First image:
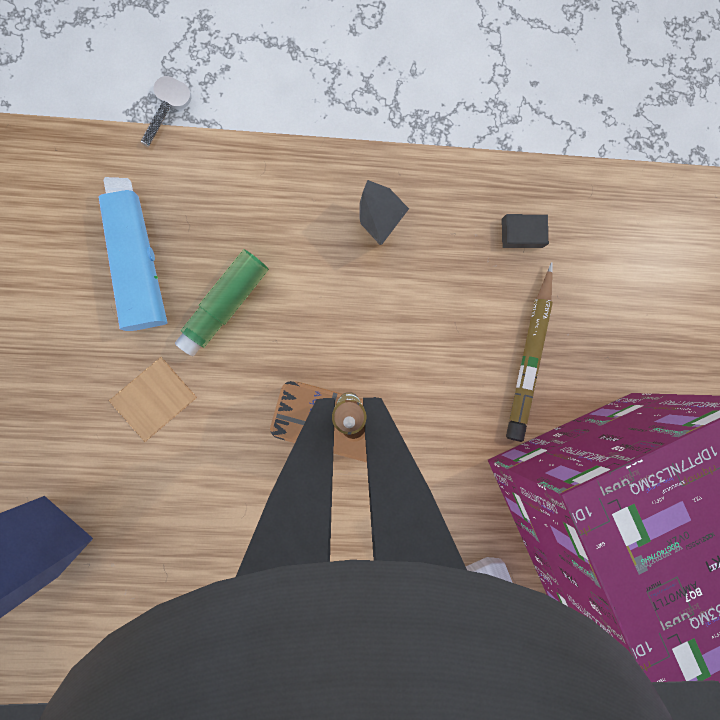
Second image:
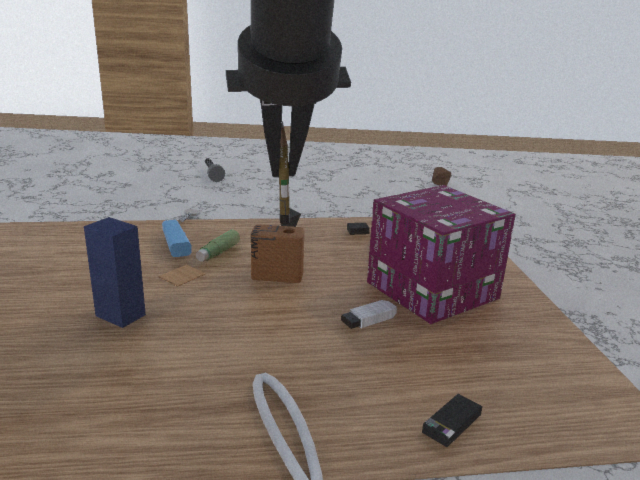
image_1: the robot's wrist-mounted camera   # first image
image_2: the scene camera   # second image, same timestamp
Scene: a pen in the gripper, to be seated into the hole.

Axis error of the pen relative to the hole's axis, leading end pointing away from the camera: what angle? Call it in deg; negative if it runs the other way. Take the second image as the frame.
+1

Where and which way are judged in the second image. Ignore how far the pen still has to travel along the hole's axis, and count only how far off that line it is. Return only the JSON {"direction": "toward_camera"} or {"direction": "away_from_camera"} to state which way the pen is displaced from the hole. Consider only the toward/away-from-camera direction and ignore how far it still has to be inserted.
{"direction": "away_from_camera"}

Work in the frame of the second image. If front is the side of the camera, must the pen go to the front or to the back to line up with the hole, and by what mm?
To the front, 9.8 mm.

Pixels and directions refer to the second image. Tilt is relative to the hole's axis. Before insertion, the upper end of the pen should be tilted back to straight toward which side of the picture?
Right

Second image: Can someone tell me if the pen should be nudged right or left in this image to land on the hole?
It should be nudged right.

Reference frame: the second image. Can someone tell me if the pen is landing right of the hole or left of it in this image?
It's landing left of it.

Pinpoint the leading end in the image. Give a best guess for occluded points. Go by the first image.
(348,403)

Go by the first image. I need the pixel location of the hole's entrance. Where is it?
(353,426)

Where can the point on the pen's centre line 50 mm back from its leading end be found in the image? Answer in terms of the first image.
(349,410)

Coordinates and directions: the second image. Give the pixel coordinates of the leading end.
(285,222)

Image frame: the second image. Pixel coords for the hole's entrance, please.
(288,230)

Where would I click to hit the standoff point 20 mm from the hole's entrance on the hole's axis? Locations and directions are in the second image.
(289,210)

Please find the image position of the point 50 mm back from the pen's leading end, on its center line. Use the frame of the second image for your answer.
(283,172)

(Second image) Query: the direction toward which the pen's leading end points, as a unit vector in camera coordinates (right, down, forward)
[0.00, 0.91, 0.42]

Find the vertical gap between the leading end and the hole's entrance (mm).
3.9 mm

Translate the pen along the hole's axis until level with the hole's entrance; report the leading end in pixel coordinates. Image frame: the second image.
(285,226)

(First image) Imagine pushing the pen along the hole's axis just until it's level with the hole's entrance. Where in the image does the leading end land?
(348,402)

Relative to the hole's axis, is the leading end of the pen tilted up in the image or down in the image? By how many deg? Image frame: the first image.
up, 1 degree
